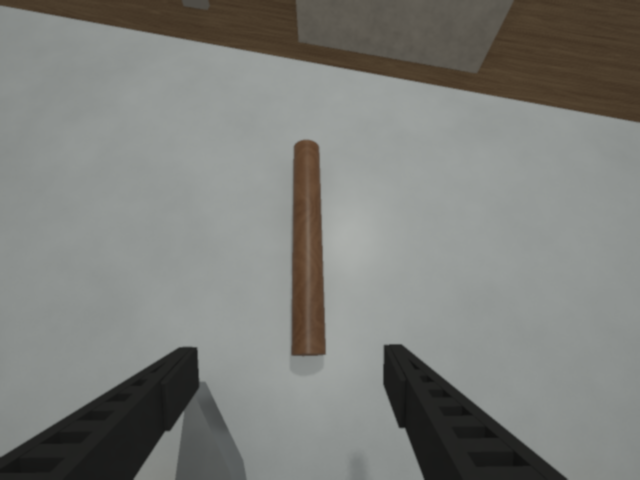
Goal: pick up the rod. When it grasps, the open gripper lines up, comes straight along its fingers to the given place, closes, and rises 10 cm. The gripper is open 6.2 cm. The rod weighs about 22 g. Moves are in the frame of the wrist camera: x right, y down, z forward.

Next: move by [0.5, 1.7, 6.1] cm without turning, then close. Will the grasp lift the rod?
Yes.

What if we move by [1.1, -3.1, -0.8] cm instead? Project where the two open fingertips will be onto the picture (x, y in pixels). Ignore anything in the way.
[225, 276] and [423, 274]

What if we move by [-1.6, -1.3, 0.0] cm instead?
[152, 327] and [336, 325]

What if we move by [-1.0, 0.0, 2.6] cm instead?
[199, 341] and [347, 339]

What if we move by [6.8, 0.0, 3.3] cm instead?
[380, 336] and [520, 334]

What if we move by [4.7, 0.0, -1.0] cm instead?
[340, 380] and [543, 377]

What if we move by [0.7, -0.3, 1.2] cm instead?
[230, 345] and [395, 343]
